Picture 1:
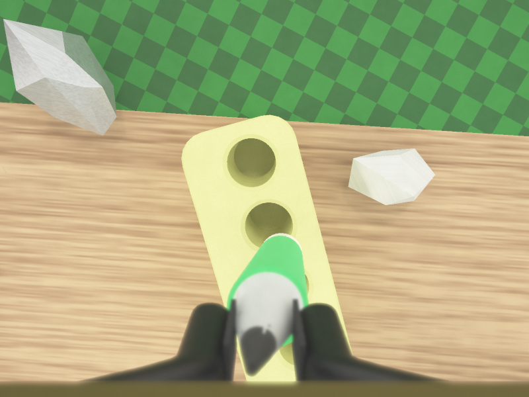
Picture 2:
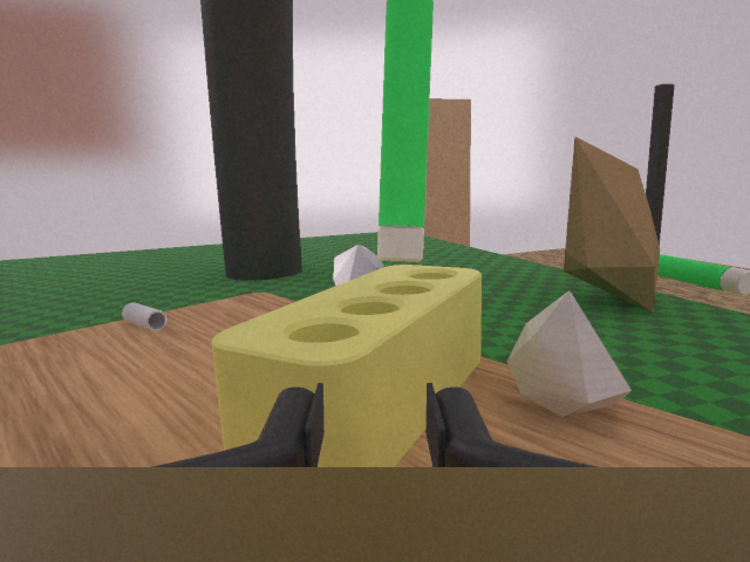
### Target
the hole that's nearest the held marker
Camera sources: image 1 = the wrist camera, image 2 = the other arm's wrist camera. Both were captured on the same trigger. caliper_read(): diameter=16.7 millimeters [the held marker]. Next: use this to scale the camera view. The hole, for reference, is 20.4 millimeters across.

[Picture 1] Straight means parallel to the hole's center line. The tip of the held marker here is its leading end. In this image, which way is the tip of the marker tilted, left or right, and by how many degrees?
Right, 3 degrees

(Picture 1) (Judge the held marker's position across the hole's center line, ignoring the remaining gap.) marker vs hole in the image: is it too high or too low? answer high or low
low

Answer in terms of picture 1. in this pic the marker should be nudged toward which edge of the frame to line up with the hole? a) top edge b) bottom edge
a

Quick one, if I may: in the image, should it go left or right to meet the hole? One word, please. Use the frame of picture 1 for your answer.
left

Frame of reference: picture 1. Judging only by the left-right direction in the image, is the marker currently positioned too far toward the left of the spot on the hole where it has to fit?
No

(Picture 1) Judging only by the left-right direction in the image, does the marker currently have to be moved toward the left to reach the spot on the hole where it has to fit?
Yes

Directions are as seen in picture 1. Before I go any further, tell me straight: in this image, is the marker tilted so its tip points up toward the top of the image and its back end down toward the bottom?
No
